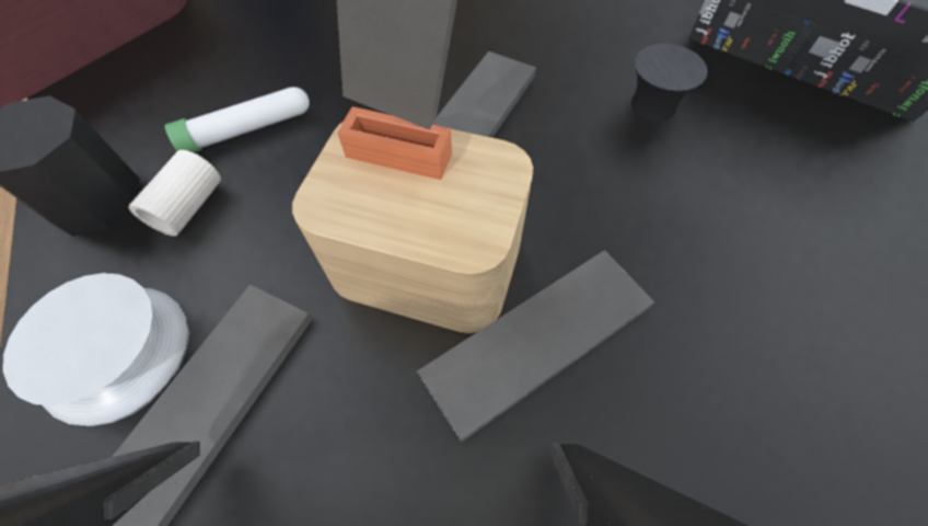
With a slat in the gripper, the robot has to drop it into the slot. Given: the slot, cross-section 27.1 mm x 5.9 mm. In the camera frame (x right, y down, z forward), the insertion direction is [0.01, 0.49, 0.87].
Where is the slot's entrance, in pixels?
(394, 130)

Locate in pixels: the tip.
(390, 107)

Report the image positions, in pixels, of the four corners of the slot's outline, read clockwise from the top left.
(357, 114), (439, 133), (433, 147), (349, 128)

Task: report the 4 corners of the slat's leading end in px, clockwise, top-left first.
(351, 84), (435, 118), (429, 130), (343, 96)

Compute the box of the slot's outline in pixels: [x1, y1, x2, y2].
[349, 114, 439, 147]

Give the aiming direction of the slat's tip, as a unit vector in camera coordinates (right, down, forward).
[-0.18, 0.43, 0.88]

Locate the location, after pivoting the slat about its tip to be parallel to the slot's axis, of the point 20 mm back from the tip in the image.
(378, 45)

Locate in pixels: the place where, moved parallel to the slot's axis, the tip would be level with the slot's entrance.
(394, 130)

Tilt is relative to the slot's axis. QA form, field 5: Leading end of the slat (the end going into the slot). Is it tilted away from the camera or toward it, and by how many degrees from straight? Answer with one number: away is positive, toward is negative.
5.7°

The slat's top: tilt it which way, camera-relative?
Away from the camera.

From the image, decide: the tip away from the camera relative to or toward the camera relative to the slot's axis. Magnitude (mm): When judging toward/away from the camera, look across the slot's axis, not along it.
Away, 0.2 mm
